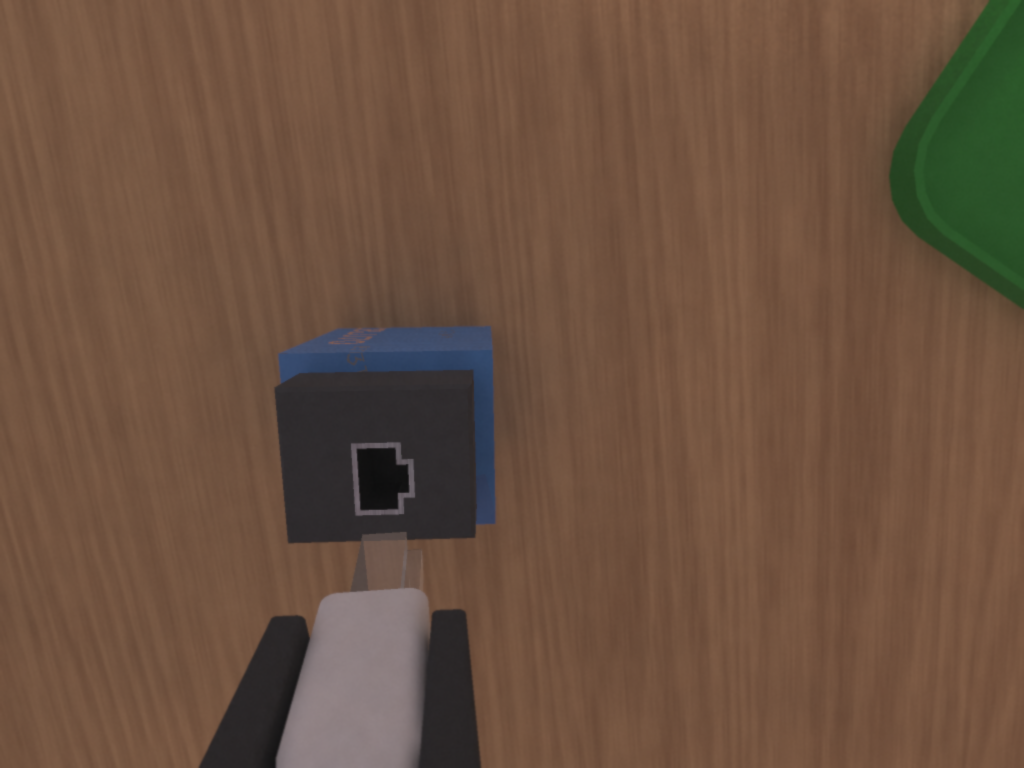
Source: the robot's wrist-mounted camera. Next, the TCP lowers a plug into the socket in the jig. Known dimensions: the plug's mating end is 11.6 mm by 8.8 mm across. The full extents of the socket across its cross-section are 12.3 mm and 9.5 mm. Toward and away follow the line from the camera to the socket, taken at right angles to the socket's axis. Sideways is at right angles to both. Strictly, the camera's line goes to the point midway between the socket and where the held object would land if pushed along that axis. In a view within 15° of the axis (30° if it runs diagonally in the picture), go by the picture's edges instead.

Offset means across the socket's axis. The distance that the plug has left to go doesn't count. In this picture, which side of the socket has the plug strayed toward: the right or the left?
It has strayed toward the right.
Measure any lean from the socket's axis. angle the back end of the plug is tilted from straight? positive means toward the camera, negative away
-6.6°
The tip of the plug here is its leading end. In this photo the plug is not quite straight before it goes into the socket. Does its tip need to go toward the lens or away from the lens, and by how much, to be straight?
Away from the lens, 6.6°
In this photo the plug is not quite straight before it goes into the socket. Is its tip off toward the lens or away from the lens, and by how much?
Toward the lens, 6.6°
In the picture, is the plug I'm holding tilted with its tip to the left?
Yes
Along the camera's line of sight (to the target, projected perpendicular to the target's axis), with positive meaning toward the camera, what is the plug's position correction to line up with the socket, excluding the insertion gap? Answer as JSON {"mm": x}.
{"mm": 4.0}
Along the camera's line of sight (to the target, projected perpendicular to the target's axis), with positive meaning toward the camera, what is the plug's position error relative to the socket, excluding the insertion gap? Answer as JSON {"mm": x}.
{"mm": -4.0}
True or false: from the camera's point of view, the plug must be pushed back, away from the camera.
False
